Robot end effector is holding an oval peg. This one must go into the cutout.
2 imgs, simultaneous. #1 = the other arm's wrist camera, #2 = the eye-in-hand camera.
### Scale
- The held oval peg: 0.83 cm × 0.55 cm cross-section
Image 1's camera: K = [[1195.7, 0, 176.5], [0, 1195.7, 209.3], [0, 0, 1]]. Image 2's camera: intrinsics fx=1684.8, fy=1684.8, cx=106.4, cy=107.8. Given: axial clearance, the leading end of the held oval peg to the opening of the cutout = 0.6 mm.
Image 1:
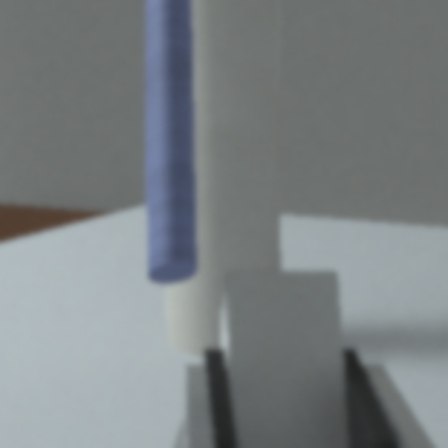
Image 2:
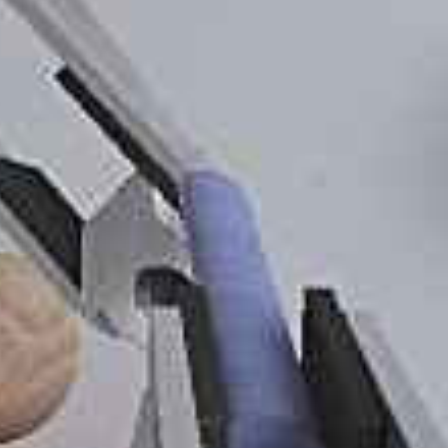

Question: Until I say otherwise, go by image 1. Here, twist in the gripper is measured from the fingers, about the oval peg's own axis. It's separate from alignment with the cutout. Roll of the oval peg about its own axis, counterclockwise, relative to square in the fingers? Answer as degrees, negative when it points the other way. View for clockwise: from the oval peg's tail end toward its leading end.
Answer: -24

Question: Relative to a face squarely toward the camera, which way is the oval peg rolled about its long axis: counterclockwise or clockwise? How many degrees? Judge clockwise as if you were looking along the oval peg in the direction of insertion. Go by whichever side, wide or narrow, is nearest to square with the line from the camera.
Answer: Counterclockwise, 17°

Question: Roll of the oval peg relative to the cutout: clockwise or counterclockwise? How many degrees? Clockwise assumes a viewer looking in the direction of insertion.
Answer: Counterclockwise, 17°

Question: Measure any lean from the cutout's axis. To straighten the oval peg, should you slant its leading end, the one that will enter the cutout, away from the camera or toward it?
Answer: toward

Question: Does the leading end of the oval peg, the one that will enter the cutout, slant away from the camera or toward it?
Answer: away

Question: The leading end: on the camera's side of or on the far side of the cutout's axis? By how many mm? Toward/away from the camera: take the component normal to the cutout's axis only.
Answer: Camera's side, 5.4 mm

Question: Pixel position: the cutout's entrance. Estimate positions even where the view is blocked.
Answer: [276, 292]

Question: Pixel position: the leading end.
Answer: [172, 273]

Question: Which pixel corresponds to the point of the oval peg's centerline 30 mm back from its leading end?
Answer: [169, 43]

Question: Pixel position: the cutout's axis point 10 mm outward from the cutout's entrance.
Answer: [273, 214]

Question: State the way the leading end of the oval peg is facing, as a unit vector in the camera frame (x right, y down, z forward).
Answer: [0.01, 0.93, -0.37]

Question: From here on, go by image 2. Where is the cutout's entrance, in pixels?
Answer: [169, 300]

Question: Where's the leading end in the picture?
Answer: [213, 197]

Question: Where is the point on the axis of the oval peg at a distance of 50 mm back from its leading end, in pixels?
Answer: [253, 364]

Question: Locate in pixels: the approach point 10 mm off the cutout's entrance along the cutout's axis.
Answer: [174, 334]

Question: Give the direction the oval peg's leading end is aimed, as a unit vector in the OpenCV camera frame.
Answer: [0.00, -0.22, 0.98]

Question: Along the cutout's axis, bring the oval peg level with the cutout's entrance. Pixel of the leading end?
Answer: [213, 195]

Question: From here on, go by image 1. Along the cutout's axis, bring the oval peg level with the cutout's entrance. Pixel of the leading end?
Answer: [172, 277]
